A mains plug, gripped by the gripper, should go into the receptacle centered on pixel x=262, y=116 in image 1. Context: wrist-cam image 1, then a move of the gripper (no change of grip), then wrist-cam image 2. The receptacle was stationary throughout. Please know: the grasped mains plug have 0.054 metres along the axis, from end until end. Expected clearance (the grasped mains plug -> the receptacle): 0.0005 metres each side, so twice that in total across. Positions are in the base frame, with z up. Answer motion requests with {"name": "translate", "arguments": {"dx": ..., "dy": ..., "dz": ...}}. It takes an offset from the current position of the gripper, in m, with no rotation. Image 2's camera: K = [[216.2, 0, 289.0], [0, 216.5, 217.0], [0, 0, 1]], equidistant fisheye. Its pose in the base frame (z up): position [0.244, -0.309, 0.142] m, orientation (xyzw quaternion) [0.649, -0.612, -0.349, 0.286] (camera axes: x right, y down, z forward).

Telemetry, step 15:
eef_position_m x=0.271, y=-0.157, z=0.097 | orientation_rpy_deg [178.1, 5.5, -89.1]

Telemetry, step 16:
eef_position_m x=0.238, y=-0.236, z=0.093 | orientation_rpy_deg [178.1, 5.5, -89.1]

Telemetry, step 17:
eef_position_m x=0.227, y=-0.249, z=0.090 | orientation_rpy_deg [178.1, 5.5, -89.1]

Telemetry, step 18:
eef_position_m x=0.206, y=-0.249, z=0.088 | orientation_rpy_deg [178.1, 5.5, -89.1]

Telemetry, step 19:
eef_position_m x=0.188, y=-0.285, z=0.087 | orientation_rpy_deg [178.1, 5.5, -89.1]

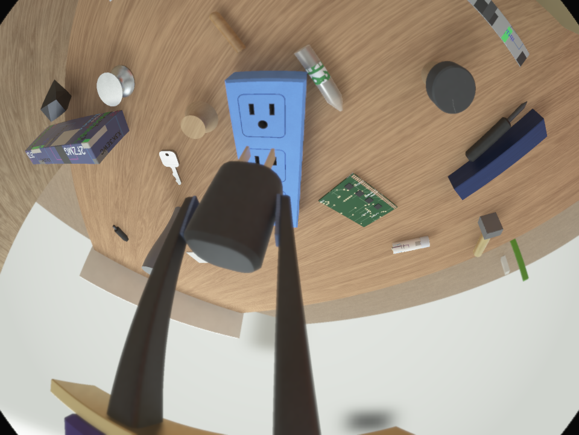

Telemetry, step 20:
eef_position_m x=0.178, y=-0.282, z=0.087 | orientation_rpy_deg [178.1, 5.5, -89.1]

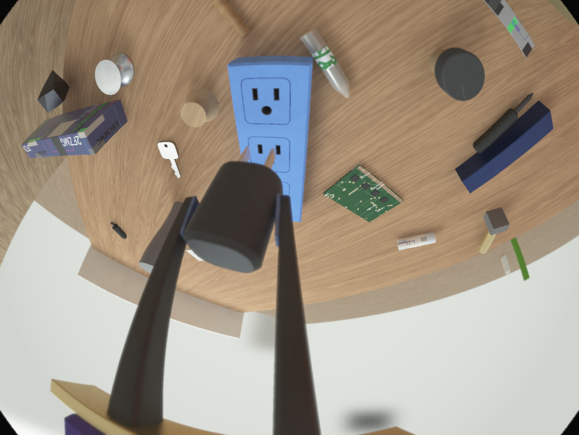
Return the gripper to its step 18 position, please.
{"name": "translate", "arguments": {"dx": 0.028, "dy": 0.033, "dz": 0.001}}
